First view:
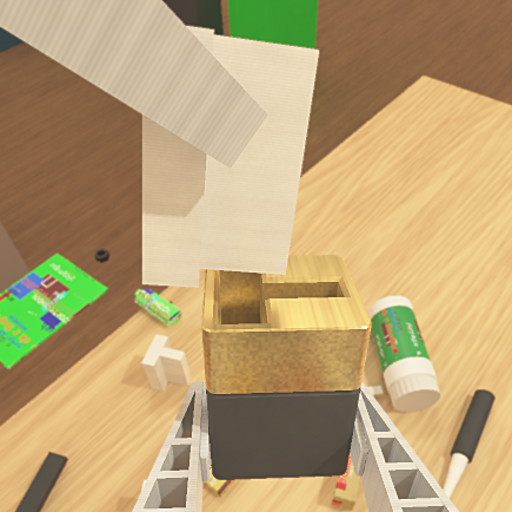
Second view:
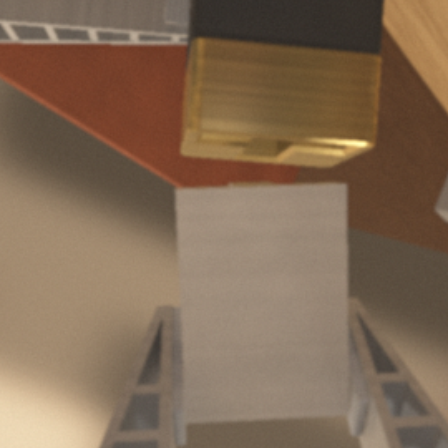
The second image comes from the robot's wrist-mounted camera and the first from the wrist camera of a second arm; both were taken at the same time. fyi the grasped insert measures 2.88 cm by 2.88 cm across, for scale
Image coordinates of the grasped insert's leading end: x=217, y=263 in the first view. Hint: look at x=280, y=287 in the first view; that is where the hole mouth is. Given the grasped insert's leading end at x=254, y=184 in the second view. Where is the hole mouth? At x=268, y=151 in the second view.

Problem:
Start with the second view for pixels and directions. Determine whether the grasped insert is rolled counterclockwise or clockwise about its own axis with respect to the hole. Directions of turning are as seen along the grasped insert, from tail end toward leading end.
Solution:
counterclockwise
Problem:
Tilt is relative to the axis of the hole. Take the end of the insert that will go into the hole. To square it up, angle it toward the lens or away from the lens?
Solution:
Away from the lens
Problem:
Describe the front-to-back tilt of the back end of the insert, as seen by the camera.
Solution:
Leaning away from the camera
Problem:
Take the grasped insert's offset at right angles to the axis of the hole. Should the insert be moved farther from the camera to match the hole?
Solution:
Yes
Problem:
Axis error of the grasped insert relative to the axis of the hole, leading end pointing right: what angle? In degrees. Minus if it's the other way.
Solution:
-5
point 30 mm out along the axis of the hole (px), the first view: x=285, y=152
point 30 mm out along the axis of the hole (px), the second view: x=259, y=294
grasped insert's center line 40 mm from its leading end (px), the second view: x=259, y=389
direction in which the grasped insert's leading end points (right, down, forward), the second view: [-0.03, -0.99, -0.15]
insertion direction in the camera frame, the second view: [0.06, -1.00, -0.02]
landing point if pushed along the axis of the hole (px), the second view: x=257, y=139
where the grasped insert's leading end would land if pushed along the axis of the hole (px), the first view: x=218, y=298
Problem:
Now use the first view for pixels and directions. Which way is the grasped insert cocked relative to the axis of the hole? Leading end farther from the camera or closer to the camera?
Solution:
closer
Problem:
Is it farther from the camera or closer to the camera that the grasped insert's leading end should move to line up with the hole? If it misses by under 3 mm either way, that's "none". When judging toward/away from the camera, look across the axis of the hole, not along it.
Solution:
farther
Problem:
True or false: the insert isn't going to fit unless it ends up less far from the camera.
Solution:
False
